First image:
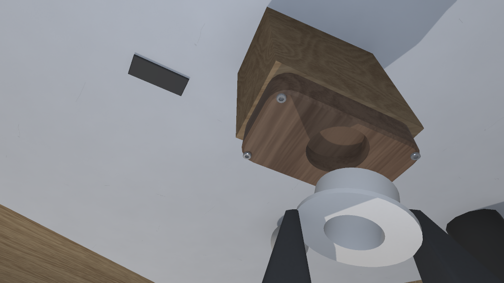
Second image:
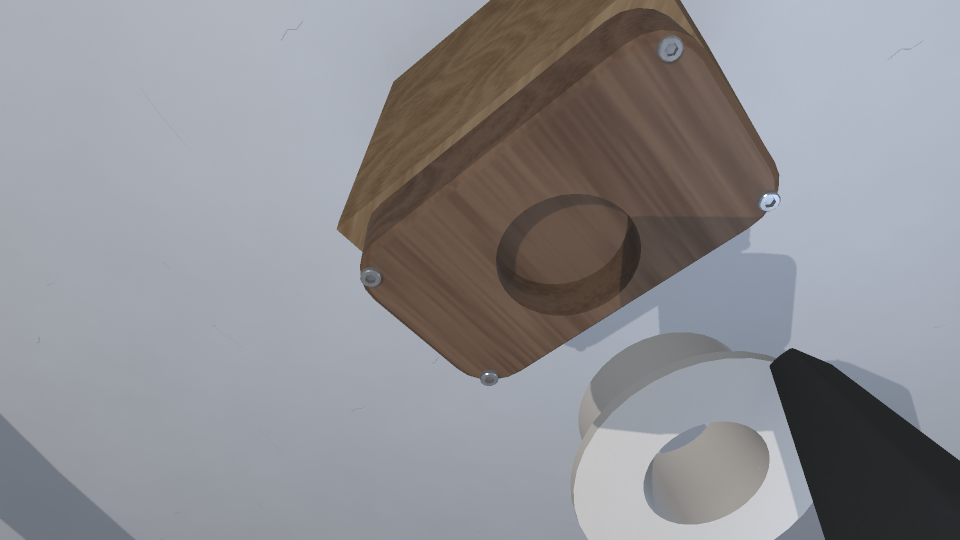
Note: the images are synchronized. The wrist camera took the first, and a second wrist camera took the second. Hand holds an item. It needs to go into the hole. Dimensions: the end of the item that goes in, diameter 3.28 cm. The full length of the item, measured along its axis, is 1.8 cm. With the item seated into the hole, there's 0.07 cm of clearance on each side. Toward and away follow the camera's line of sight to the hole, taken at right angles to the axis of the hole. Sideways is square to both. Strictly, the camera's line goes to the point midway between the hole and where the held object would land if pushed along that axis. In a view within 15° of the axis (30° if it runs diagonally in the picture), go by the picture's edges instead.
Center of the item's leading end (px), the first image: [355, 196]
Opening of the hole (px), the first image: [337, 150]
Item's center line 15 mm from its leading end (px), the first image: [353, 226]
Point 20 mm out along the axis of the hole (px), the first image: [341, 177]
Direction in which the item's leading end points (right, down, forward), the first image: [0.30, -0.62, 0.72]
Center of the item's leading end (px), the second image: [663, 408]
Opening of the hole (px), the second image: [568, 258]
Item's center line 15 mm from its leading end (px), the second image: [699, 463]
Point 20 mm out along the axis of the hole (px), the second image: [583, 311]
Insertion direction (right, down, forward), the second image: [-0.05, -0.57, 0.82]
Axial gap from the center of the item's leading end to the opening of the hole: 42.4 mm
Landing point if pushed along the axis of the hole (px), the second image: [614, 277]
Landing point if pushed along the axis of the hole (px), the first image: [341, 132]
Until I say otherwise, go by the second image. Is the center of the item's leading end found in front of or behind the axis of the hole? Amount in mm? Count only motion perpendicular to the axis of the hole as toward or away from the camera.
Behind, 9.6 mm
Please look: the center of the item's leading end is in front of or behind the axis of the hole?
Behind
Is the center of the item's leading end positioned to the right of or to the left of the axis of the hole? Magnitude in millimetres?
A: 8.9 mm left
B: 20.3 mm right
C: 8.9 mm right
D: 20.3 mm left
C
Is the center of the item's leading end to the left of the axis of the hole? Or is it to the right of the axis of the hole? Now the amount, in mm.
Right, 8.9 mm
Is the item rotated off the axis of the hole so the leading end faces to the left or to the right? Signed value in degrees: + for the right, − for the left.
-8
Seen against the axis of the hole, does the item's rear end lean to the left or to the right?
Right
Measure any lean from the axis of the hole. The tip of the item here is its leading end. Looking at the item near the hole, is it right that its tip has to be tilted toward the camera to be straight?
Yes
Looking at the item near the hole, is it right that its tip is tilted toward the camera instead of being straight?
No
